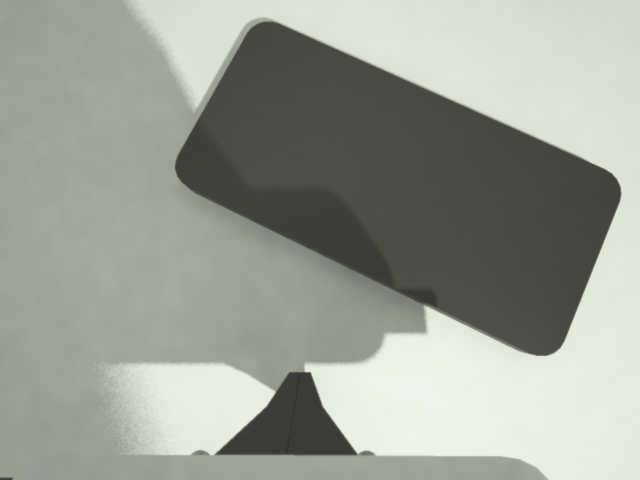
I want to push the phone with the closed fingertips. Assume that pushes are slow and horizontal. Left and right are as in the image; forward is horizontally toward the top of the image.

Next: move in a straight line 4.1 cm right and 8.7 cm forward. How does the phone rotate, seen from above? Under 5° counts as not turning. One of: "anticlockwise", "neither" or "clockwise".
neither
